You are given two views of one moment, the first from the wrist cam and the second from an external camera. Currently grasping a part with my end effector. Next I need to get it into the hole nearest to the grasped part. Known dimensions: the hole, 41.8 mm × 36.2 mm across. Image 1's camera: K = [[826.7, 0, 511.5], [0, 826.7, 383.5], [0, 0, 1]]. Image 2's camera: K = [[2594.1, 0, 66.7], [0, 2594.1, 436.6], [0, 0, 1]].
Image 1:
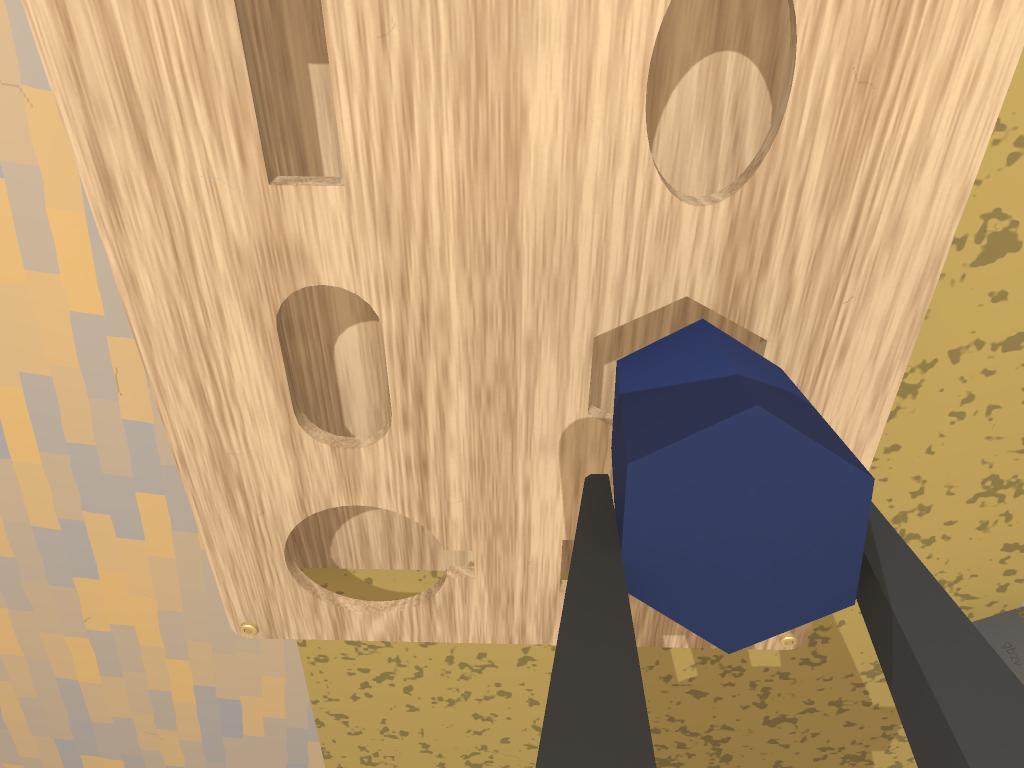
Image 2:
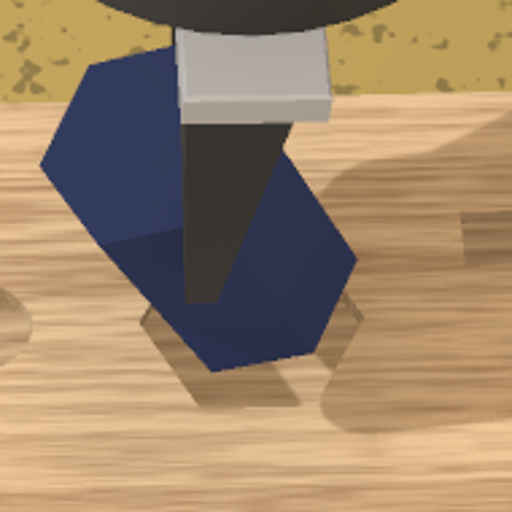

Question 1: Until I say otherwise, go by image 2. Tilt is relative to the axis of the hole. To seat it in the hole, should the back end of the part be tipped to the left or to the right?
right
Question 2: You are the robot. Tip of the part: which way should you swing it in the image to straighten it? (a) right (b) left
b
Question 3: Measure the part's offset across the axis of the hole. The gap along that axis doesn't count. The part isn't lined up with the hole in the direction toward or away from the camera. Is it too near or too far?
Too far
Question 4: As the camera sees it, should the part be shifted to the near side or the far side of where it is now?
the near side
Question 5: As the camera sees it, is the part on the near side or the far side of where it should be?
the far side
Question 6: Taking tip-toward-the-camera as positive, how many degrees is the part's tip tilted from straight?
-9 degrees
